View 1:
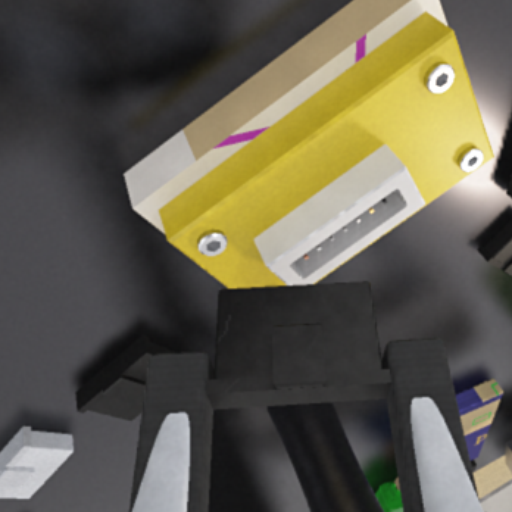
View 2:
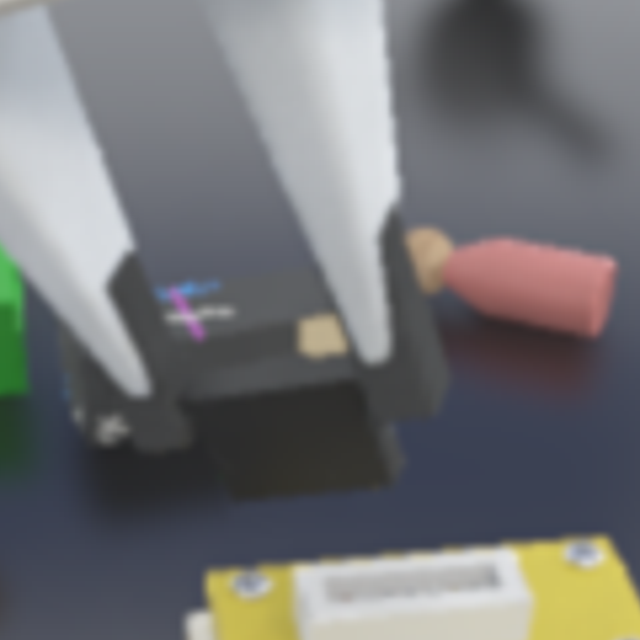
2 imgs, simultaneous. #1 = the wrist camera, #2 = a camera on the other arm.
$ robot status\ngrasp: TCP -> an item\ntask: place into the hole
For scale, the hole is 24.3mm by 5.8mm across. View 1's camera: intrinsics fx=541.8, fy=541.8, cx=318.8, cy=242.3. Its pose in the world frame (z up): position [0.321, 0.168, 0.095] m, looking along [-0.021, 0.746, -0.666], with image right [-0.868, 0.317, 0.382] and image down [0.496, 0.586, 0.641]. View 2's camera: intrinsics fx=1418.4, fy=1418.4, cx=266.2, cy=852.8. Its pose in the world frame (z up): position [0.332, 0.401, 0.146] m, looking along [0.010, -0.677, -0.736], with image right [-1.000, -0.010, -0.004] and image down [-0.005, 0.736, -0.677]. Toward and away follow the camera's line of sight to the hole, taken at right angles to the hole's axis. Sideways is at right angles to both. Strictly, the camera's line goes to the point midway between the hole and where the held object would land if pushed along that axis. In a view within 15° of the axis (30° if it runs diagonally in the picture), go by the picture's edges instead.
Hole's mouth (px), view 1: (349, 235)
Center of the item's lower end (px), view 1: (295, 293)
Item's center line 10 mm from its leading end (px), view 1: (297, 350)
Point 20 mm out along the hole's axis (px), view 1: (401, 314)
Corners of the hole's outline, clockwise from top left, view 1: (288, 265), (398, 187), (408, 205), (303, 280)
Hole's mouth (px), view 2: (412, 582)
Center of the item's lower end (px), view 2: (317, 483)
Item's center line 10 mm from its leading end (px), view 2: (291, 422)
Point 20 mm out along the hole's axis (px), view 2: (424, 452)
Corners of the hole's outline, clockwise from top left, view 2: (320, 577), (494, 562), (505, 587), (327, 603)
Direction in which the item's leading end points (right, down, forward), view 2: [0.35, 0.60, 0.72]
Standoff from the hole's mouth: 11.0 mm
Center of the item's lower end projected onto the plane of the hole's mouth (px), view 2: (315, 552)
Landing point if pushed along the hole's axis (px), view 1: (273, 248)

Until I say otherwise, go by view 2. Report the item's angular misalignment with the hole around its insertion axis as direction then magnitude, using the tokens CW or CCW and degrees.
CW 27

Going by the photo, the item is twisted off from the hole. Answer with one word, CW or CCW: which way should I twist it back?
CCW

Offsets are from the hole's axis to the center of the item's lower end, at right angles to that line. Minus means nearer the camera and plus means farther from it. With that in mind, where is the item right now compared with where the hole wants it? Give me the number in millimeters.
+6.0 mm

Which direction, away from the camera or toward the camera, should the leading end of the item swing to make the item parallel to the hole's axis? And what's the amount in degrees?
Toward, 4 degrees

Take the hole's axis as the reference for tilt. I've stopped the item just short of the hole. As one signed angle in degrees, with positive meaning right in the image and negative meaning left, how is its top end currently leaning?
-20°

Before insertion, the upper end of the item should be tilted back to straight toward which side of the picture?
Right
